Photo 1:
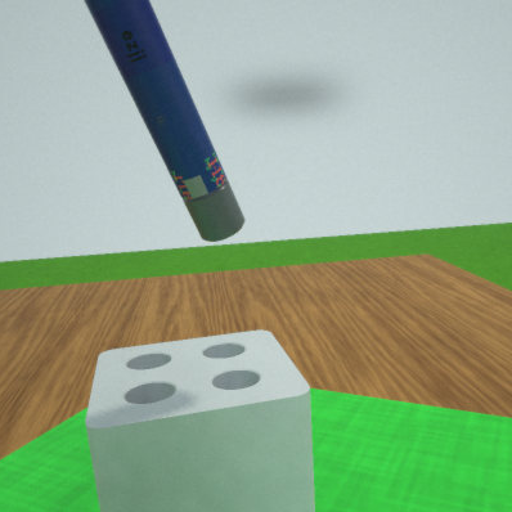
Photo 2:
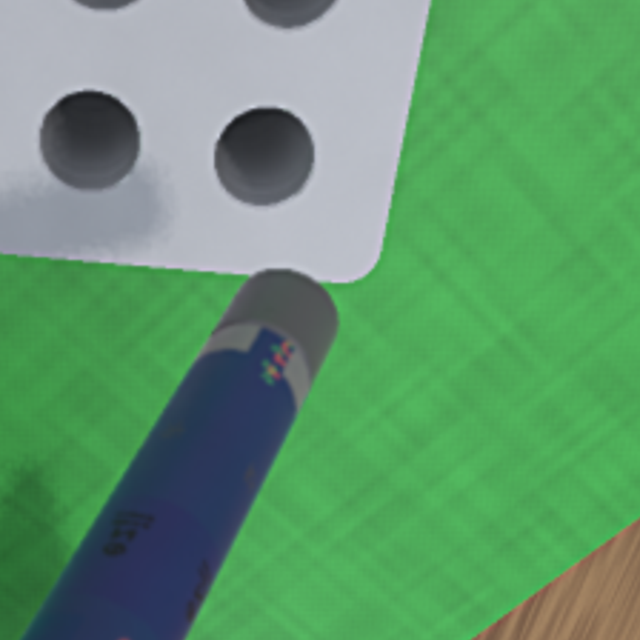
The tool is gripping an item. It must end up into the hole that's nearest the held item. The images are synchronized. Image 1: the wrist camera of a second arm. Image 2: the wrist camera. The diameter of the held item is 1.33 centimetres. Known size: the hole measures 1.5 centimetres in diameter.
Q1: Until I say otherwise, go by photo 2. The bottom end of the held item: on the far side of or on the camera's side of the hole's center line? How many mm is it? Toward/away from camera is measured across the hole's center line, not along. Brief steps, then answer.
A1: Photo 2: leading end at [288, 312], hole at [264, 158]
Photo 1: leading end at [224, 230], hole at [235, 378]
Let g be the gap along the axis, d the offset away from photo 2's camera, and s the offset to the right in photo 2
s ≈ -2.2 mm
In photo 2 it looks 18.3 mm out along the axis: 0.31 g + 0.95 d + 0.02 s = 18.3
In photo 1 it looks 41.1 mm out along the axis: 0.91 g - 0.35 d + 0.2 s = 41.1
Solving: g = 47.2 mm, d = 3.9 mm
So: 3.9 mm to the far side
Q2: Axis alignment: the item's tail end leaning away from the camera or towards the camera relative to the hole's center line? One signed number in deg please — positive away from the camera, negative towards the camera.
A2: 3
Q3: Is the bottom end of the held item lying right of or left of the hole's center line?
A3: left
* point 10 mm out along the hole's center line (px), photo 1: [233, 348]
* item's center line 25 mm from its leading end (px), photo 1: [185, 147]
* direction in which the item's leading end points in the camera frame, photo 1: [0.33, 0.79, 0.52]
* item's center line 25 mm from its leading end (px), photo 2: [222, 430]
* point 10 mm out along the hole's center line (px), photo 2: [270, 179]
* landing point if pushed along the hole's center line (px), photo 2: [256, 188]
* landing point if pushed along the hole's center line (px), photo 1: [237, 384]
